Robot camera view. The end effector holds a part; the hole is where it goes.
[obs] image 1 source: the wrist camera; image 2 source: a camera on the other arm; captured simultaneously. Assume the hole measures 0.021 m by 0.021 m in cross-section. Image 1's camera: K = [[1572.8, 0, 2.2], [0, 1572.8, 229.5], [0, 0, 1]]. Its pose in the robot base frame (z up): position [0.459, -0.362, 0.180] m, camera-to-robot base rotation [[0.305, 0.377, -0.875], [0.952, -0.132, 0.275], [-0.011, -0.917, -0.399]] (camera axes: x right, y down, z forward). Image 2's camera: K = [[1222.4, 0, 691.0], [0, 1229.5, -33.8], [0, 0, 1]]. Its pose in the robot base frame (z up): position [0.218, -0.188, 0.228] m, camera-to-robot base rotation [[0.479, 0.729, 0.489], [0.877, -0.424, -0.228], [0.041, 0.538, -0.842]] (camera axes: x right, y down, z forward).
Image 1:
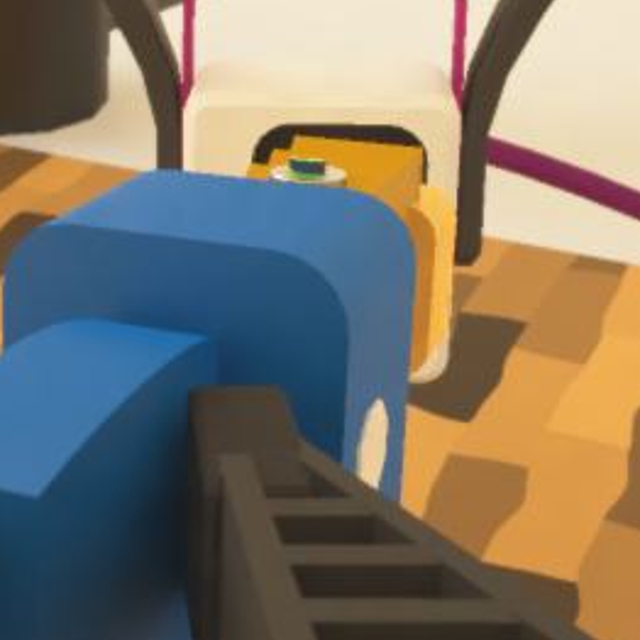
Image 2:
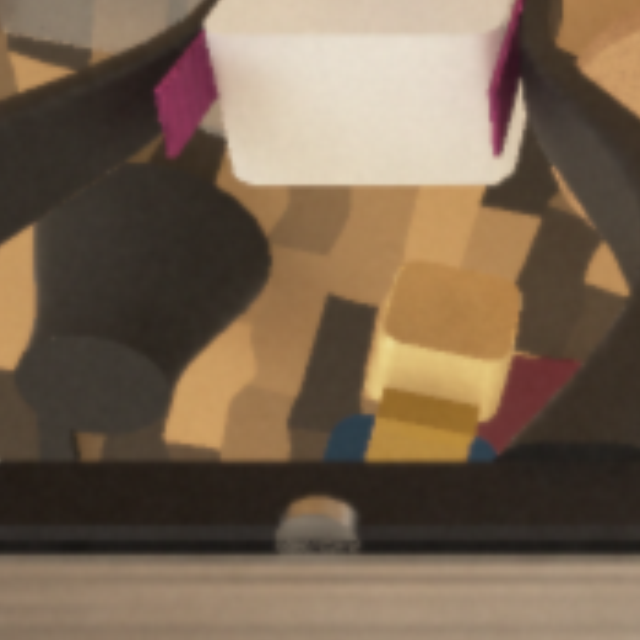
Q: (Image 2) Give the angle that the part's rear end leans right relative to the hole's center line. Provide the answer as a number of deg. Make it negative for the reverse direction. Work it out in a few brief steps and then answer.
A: Tip at [454, 308]
20 mm back along its center line: [426, 413]
If it were straight, that would be at [466, 412]
The difference has a component of 39.2 px left
At about 6.99 px/mm, that's 39.2 / 6.99 = 5.6 mm
Its rear end leans asin(5.6 / 20) = 16° that way, so its tip points right
Final answer: -16
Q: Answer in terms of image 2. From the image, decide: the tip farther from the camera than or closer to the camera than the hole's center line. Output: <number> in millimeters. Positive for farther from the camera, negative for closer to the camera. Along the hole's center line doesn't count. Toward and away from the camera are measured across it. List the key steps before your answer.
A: Image 2: tip at [454, 308], hole at [415, 125]
Image 1: tip at [368, 259], hole at [337, 207]
Let g be the gap along the axis, d the offset away from image 2's camera, and s the offset to the right in image 2
s ≈ 2.4 mm
In image 2 it looks 26.0 mm out along the axis: 0.84 g - 0.55 d = 26.0
In image 1 it looks 5.7 mm out along the axis: 0.28 g + 0.91 d + 0.29 s = 5.7
Solving: g = 28.8 mm, d = -3.4 mm
Final answer: -3.4
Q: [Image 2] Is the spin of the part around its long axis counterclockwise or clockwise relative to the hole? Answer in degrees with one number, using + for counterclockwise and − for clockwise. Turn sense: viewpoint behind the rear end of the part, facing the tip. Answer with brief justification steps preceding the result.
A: Across its tip, its midline runs from [392, 295] to [515, 321]
Matched to the hole, that would run from [392, 294] to [515, 322]
So it's rolled about 1° clockwise
Final answer: -1
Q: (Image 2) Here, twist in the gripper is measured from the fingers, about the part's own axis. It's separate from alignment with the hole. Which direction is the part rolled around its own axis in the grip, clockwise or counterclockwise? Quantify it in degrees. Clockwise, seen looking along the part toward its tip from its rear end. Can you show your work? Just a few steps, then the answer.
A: Across its tip, its midline runs from [392, 295] to [515, 321]
Square in the fingers, that would run from [392, 294] to [515, 322]
So it's rolled about 1° clockwise
Final answer: 1° clockwise
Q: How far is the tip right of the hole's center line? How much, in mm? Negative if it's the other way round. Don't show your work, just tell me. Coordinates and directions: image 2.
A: 2.4
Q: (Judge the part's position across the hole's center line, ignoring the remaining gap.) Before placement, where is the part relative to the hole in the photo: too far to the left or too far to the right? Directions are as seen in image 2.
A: It's too far to the right.
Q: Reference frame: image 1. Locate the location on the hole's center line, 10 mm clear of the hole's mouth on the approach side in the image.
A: [337, 230]
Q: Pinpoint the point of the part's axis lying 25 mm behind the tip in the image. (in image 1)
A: [301, 324]
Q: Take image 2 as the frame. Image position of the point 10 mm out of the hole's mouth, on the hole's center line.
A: [422, 187]
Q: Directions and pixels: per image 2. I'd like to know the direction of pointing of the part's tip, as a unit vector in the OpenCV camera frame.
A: [0.28, -0.88, -0.39]
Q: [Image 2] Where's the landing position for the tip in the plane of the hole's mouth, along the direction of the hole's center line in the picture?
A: [435, 137]
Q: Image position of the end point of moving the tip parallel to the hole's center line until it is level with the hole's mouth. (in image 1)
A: [363, 187]
